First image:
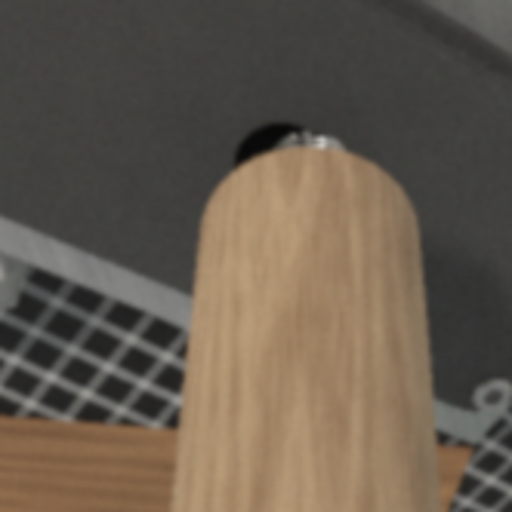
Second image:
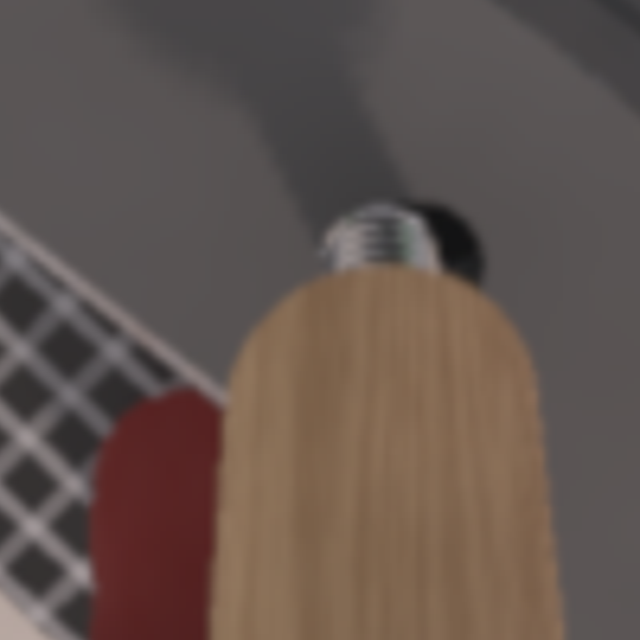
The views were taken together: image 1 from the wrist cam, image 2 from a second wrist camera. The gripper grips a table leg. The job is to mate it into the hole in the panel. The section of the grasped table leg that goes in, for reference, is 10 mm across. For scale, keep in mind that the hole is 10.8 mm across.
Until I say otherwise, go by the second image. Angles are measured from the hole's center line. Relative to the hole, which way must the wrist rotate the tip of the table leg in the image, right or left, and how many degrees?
Right, 9 degrees
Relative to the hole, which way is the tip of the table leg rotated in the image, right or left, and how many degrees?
Left, 9 degrees
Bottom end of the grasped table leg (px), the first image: (310, 165)
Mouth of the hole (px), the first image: (278, 161)
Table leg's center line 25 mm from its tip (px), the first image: (309, 284)
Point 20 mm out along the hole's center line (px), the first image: (301, 252)
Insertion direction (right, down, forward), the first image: [-0.10, -0.60, 0.80]
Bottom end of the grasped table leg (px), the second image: (378, 256)
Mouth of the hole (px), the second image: (423, 259)
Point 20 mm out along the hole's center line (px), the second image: (394, 439)
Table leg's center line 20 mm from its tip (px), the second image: (382, 440)
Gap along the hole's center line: 0.8 mm
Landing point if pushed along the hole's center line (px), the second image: (380, 250)
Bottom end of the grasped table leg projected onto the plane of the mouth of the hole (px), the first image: (309, 161)
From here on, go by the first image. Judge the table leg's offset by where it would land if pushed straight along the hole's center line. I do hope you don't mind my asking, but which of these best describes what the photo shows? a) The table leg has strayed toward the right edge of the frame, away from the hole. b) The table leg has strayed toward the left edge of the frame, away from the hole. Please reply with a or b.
a
